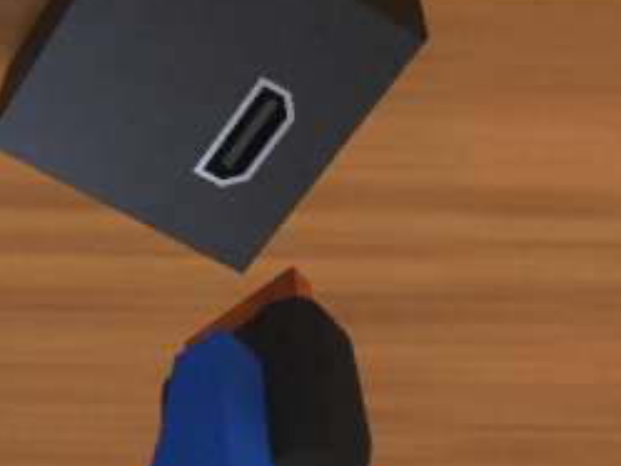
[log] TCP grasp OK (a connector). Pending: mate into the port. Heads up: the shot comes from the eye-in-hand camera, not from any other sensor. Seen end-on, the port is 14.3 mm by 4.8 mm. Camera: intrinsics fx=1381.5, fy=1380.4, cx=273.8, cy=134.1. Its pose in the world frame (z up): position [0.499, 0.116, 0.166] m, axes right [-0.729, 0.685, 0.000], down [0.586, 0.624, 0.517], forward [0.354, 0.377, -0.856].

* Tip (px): (252, 316)
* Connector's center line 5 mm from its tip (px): (254, 345)
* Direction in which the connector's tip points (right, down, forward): [-0.06, -0.43, 0.90]
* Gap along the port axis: 35.6 mm
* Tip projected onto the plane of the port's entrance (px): (256, 135)

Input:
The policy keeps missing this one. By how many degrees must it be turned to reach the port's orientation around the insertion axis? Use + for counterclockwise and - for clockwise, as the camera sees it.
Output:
19.4°

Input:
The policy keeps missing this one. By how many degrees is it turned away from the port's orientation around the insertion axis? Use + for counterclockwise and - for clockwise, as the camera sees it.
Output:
-19.4°

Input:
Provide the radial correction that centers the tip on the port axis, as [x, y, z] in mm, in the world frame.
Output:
[0.8, -0.4, 0.0]

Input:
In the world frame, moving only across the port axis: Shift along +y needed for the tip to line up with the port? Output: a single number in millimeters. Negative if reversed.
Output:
-0.4

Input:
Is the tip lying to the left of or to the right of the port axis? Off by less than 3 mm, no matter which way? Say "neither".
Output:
neither

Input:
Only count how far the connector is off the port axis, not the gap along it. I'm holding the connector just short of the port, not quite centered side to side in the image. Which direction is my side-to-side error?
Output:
Rightward.

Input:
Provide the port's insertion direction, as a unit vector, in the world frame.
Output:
[0.00, 0.00, -1.00]

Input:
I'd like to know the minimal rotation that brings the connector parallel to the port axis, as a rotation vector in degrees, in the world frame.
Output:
[-1, 6, 0]

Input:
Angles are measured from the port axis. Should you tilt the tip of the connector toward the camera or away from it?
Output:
toward

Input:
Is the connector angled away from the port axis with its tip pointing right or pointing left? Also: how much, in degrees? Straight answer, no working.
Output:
3.5 degrees left
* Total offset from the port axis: 0.9 mm
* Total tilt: 6.5 degrees
